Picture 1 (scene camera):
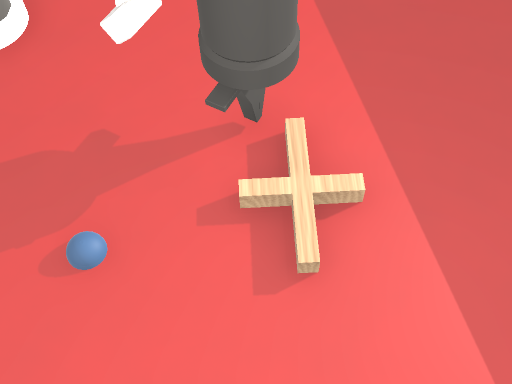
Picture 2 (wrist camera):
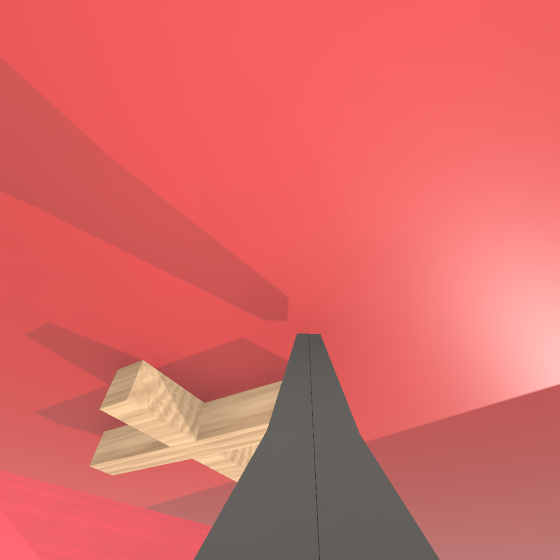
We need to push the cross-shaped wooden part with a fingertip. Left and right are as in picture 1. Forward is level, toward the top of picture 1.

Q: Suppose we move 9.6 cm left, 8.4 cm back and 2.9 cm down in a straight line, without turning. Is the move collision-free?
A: No
